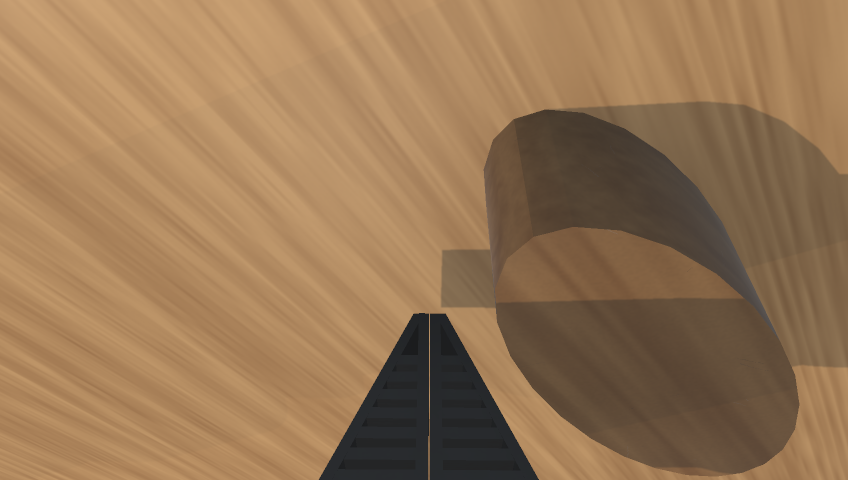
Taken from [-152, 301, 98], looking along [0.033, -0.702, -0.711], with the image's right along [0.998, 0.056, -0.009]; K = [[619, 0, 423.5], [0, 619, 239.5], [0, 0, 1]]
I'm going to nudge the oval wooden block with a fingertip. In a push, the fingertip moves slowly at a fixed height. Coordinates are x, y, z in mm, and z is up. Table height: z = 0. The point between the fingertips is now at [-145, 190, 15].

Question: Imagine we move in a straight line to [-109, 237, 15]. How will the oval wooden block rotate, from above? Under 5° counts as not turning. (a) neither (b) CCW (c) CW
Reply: c
